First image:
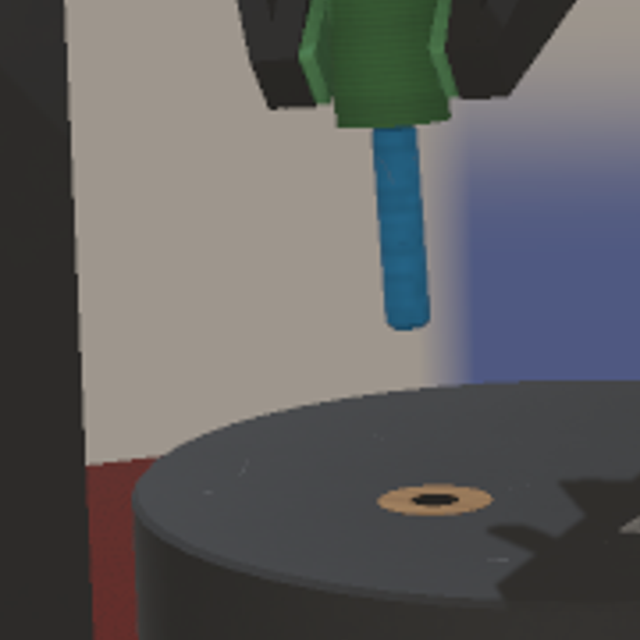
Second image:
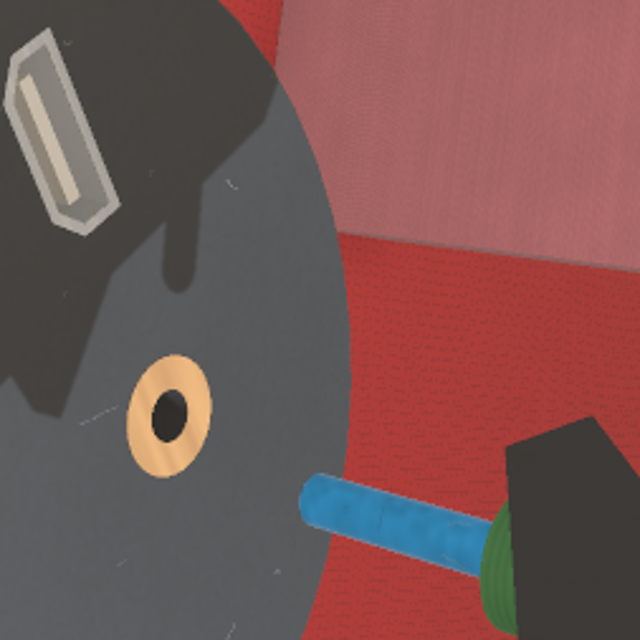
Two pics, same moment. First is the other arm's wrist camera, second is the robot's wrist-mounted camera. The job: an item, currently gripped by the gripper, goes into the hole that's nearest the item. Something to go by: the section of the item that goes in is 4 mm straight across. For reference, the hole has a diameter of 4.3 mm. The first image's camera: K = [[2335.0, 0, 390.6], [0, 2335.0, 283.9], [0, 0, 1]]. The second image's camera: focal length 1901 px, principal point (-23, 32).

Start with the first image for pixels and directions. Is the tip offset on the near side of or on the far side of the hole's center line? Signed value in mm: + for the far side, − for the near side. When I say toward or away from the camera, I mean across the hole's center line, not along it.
3.0

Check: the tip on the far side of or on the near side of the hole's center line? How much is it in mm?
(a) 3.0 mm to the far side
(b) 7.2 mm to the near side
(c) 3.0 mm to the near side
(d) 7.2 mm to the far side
a

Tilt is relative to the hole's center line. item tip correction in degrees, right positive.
-3

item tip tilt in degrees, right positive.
3

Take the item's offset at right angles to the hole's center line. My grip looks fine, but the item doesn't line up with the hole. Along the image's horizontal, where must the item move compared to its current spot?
To the right of it.

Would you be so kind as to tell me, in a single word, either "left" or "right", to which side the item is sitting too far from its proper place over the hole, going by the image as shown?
left

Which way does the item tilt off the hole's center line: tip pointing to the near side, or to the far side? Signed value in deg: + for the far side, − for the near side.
-1

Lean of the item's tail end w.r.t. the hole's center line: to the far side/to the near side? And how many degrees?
1° to the far side
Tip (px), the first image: (408, 327)
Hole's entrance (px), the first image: (434, 500)
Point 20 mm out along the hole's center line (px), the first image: (430, 273)
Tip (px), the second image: (309, 497)
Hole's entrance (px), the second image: (169, 415)
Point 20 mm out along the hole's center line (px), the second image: (366, 463)
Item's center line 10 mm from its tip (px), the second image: (421, 530)
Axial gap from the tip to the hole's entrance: 14.8 mm
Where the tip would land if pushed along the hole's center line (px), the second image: (167, 459)
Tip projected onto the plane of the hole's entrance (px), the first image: (412, 492)

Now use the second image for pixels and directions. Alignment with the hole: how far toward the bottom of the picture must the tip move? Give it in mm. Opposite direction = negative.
-3.5

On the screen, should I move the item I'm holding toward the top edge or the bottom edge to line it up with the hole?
top
